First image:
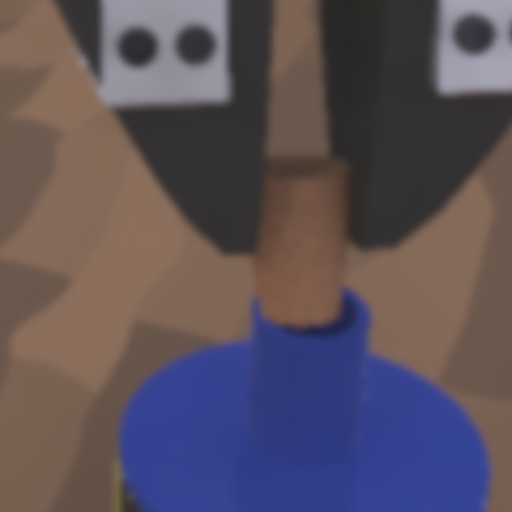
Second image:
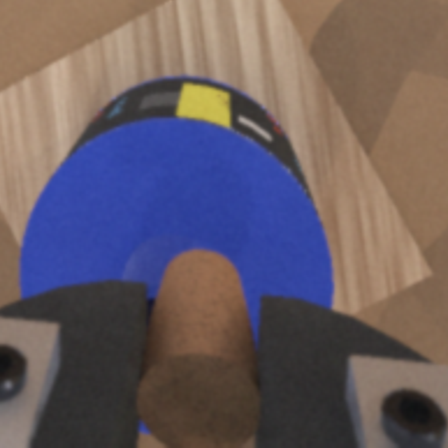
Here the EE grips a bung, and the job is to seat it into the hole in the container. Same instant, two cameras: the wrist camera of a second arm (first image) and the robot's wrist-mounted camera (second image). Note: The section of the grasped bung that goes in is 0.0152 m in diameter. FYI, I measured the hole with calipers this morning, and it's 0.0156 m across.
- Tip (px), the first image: (299,313)
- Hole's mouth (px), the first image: (311,310)
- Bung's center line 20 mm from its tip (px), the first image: (296,188)
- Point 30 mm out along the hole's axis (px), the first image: (322,151)
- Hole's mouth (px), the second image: (164,343)
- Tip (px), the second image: (201,282)
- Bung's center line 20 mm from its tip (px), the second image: (199,384)
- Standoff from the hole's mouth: 9.6 mm
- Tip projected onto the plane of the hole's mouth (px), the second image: (202,259)
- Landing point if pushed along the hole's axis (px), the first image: (296,364)
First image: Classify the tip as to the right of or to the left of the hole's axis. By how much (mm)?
Left, 1.8 mm
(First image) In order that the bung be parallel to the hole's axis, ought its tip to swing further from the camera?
Yes
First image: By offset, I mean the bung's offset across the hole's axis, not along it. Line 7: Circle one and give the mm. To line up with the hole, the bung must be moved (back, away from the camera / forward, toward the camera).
Back, away from the camera, 15.6 mm
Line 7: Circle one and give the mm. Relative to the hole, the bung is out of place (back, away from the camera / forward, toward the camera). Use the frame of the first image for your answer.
Forward, toward the camera, 15.6 mm
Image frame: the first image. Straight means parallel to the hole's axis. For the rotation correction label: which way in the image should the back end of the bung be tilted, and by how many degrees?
Right, 5°
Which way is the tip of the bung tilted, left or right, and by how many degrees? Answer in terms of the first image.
Right, 5 degrees
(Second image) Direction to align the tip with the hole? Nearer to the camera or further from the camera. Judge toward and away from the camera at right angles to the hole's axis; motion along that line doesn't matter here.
Further
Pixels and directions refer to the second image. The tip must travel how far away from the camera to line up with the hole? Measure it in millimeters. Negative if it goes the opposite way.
+14.9
